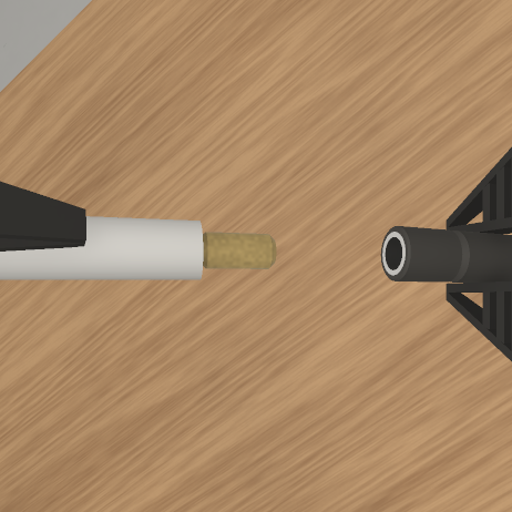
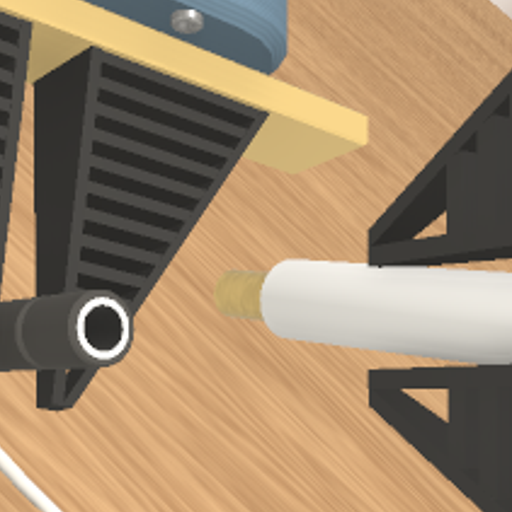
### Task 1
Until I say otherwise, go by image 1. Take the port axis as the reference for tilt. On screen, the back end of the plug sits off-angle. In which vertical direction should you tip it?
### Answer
Up
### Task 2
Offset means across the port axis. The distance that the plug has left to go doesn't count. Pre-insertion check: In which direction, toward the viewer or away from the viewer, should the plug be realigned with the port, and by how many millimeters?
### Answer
Away from the viewer, 3.3 mm
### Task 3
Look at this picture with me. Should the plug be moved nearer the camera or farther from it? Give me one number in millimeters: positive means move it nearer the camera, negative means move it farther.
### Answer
-3.3 mm
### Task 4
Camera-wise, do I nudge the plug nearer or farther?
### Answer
farther
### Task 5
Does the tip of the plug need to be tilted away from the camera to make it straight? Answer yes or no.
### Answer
yes
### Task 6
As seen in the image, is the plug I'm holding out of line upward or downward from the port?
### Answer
downward
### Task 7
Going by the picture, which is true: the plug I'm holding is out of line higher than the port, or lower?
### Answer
lower
